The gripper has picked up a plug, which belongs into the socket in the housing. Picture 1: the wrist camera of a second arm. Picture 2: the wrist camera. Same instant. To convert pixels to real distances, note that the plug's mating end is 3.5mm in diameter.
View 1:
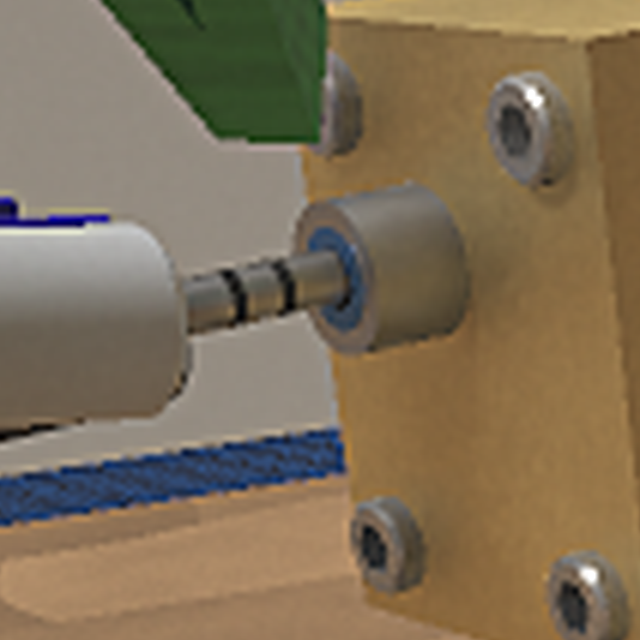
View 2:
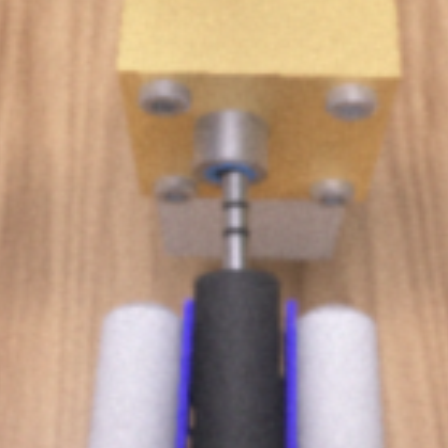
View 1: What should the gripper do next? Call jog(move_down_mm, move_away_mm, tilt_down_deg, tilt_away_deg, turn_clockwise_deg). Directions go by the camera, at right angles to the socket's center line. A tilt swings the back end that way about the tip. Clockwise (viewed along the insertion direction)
jog(0.2, 0.8, 0, 2, 0)
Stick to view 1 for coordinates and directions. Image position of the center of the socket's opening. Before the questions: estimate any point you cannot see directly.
(335,279)
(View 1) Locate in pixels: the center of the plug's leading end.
(337,274)
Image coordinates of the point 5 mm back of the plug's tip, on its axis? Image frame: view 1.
(269,289)
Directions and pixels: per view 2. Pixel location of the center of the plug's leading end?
(235,174)
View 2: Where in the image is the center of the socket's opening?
(229,174)
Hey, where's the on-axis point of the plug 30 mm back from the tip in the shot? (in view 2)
(237,423)
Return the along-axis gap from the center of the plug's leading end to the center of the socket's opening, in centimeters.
0.0 cm
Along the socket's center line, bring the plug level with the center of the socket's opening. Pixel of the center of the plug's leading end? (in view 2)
(235,173)
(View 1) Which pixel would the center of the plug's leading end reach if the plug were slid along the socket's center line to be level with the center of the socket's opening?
(340,274)
